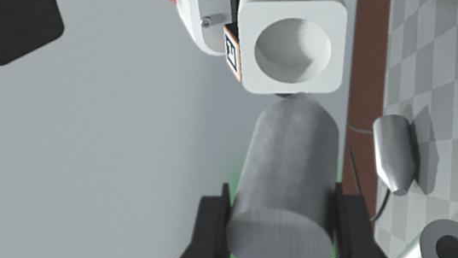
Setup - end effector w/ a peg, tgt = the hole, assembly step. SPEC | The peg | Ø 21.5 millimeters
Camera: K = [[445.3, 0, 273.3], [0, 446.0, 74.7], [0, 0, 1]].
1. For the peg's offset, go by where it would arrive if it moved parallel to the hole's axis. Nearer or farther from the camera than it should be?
farther
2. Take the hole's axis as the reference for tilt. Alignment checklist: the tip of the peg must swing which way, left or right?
left
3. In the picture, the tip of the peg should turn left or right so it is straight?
left
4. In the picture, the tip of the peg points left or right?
right
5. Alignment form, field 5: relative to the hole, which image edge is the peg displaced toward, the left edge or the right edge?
Right edge
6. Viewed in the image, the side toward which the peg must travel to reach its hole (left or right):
Left
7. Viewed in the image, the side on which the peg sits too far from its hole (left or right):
Right
